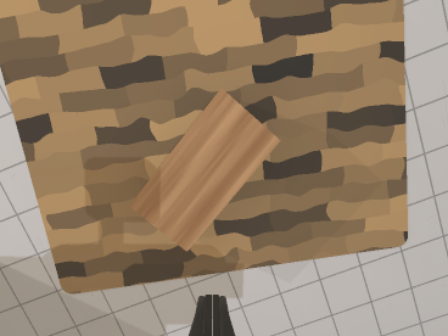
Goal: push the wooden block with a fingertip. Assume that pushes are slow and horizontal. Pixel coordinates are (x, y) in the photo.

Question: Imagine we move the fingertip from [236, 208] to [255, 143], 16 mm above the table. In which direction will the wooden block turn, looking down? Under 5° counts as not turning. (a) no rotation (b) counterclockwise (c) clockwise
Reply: b
